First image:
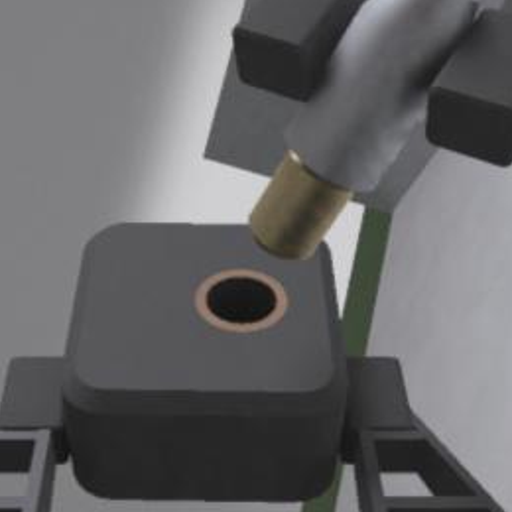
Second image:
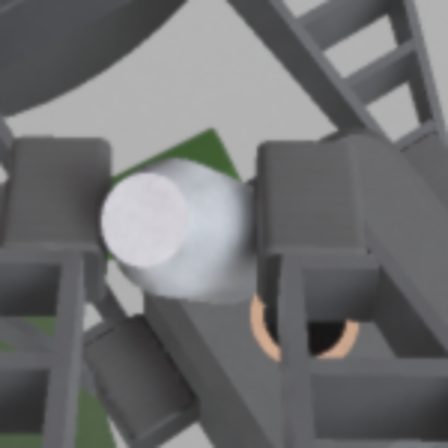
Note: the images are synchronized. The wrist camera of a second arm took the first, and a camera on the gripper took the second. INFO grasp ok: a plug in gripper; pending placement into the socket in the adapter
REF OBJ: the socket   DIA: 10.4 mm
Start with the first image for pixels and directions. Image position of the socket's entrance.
(241, 299)

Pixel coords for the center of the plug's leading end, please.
(274, 243)

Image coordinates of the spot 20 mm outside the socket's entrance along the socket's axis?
(245, 186)

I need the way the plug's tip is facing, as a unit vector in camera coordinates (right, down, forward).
[-0.45, 0.73, 0.52]

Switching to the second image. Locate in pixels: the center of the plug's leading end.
(261, 251)

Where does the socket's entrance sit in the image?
(304, 316)

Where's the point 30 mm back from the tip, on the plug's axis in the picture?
(175, 227)

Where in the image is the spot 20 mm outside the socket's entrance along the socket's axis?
(318, 249)

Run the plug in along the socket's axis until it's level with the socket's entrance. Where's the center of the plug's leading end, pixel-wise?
(255, 299)

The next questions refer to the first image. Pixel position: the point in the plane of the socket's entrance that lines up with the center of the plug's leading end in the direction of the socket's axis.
(269, 324)

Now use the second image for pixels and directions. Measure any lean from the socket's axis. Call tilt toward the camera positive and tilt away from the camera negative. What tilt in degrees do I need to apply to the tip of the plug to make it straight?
+23°

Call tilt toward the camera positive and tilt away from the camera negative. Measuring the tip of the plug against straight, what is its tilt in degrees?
-23°

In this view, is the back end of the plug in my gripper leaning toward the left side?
Yes

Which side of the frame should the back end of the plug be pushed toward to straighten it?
Right

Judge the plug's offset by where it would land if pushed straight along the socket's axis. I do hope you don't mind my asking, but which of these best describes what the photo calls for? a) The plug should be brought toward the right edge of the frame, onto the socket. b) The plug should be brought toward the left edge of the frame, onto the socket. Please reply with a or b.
a

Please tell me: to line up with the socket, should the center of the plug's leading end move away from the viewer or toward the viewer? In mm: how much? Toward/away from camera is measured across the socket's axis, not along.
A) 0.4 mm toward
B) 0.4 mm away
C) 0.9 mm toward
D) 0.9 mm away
C

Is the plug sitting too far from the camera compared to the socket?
Yes

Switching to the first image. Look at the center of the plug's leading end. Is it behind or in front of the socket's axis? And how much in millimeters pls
in front, 4.8 mm

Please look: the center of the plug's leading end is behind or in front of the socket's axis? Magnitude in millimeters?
in front, 4.8 mm
